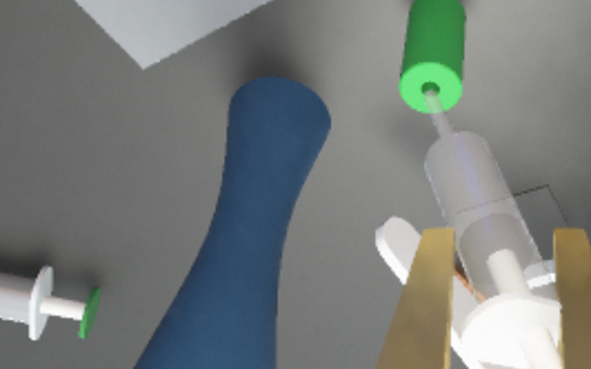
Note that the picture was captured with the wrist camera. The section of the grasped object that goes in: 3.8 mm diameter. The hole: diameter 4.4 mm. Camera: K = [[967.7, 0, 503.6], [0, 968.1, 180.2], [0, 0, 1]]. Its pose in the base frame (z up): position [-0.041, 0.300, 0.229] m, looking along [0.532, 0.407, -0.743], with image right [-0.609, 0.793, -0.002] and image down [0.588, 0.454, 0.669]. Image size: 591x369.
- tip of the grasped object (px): (430, 95)
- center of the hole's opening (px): (430, 89)
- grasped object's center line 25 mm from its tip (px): (461, 168)
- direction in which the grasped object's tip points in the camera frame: [-0.31, -0.65, 0.70]
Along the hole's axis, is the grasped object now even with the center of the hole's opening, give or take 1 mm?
no
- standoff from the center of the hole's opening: 8.9 mm
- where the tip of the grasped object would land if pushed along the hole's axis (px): (432, 71)
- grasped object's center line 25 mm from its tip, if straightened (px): (422, 171)
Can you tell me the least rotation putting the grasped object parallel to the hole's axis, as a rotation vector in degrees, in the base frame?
[15, 10, 0]
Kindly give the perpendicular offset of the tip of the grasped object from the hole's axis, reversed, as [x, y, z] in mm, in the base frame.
[4.3, 2.4, 0.0]
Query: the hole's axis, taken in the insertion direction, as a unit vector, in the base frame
[0.00, 0.00, -1.00]
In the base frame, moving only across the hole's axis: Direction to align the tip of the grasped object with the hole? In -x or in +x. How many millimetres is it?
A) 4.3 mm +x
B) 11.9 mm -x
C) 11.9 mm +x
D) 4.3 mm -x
A
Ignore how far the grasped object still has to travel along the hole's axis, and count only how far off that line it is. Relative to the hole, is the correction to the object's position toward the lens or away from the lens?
Away from the lens
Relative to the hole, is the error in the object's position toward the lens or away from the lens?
Toward the lens
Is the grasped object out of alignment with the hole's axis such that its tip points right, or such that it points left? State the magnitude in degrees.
left, 18°
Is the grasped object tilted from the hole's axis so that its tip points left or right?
left
